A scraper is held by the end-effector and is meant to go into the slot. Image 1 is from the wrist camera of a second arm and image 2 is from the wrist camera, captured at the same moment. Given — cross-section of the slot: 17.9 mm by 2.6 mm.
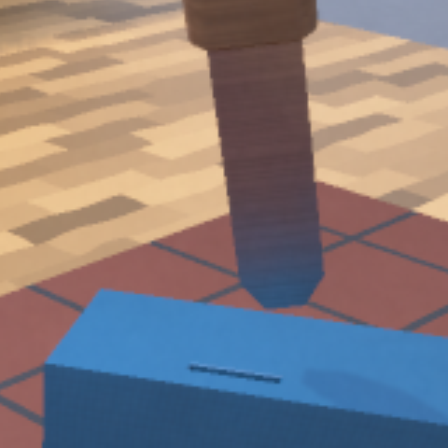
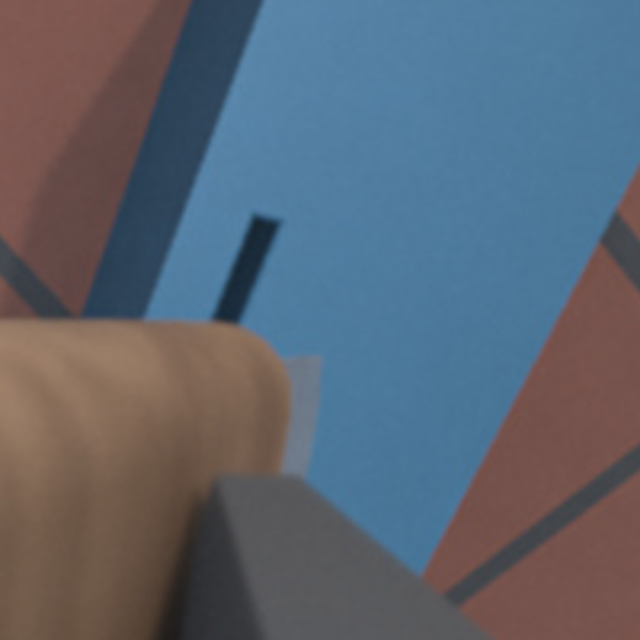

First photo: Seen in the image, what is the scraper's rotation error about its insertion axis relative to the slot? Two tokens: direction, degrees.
anticlockwise 14.6

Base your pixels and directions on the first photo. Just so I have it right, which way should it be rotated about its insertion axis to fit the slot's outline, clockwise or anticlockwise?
Clockwise

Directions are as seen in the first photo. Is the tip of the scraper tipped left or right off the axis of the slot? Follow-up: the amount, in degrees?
7.6° right

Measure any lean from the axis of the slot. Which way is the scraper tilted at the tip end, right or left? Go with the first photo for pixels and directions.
Right

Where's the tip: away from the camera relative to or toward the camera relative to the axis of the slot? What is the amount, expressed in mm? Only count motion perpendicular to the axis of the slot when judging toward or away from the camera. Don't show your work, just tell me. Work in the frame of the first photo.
7.8 mm away

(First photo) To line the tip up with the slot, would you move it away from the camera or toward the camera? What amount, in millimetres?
7.8 mm toward

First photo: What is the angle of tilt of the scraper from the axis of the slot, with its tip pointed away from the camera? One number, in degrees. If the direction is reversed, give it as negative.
+21.9

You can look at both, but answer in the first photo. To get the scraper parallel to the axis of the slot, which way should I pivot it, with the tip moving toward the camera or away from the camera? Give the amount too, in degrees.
21.9° toward
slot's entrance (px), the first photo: (234, 372)
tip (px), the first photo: (285, 306)
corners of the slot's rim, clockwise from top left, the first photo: (191, 363), (281, 376), (278, 382), (188, 369)
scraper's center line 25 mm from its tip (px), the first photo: (274, 212)
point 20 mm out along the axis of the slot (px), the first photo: (240, 277)
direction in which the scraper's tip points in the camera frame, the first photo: [0.13, 0.80, 0.58]
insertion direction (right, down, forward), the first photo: [-0.04, 0.97, 0.26]
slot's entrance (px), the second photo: (229, 315)
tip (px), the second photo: (308, 444)
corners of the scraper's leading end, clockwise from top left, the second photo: (312, 401), (319, 401), (304, 486), (298, 485)
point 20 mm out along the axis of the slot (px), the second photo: (270, 357)
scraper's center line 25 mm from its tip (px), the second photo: (269, 467)
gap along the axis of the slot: 11.2 mm
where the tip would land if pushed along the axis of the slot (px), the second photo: (283, 415)
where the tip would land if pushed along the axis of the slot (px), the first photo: (282, 358)

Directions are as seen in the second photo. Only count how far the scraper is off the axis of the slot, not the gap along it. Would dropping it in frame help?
No
